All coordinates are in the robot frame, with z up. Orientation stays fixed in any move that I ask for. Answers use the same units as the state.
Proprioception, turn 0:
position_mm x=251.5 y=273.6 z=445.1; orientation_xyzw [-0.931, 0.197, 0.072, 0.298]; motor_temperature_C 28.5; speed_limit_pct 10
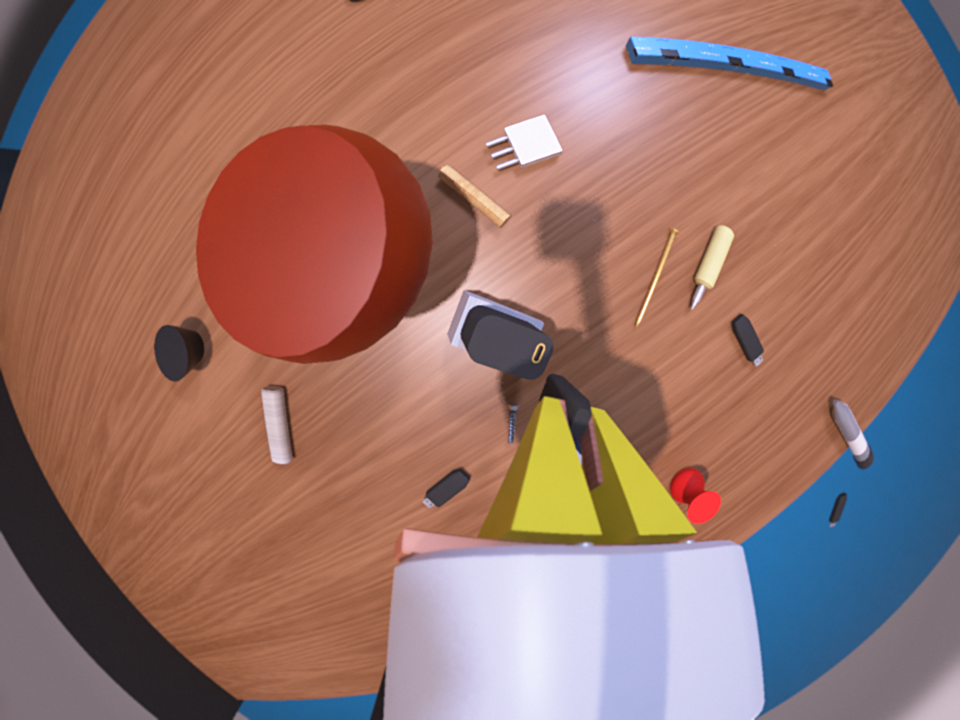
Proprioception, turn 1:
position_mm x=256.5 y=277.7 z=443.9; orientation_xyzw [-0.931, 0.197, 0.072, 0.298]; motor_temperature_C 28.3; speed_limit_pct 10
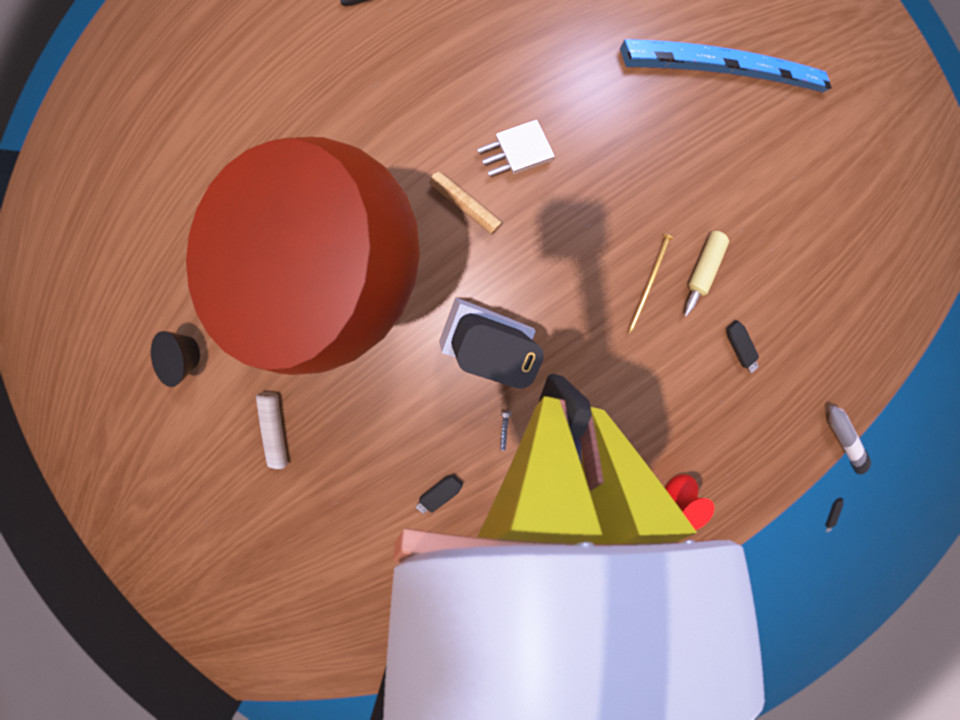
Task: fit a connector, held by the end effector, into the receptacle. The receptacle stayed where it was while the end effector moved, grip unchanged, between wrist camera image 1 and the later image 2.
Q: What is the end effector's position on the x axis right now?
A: 256.5 mm
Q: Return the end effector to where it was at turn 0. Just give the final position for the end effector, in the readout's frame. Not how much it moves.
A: x=251.5 y=273.6 z=445.1
